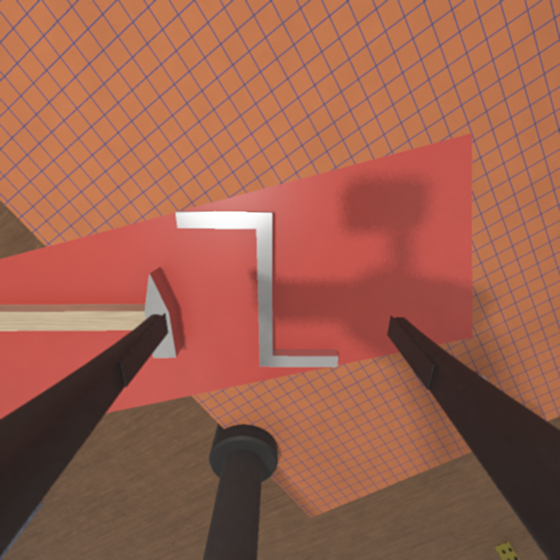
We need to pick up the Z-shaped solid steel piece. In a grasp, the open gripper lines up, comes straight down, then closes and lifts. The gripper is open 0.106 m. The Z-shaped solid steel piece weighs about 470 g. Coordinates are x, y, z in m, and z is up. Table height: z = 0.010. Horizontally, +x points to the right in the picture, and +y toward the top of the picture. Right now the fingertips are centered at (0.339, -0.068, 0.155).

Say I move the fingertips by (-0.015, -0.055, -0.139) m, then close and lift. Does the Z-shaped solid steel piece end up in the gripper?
Yes

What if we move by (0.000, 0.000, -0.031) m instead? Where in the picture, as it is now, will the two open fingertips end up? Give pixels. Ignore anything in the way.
(188, 297) and (367, 299)

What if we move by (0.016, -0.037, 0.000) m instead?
(208, 384) and (409, 386)
